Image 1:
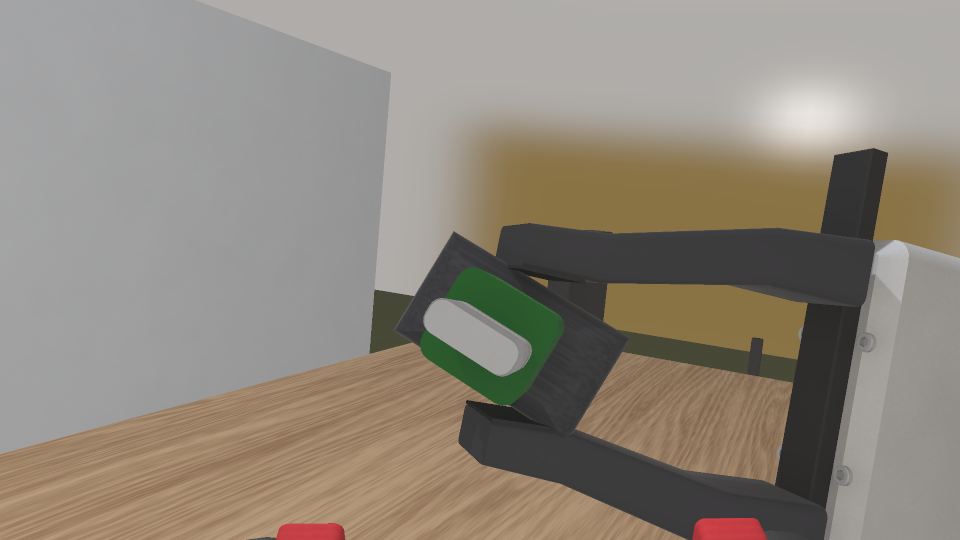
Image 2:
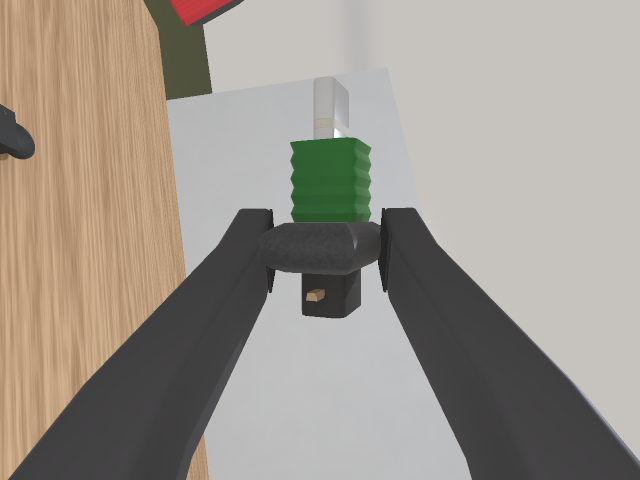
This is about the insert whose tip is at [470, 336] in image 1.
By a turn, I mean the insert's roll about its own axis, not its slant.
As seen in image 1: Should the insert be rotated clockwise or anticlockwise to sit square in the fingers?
Anticlockwise
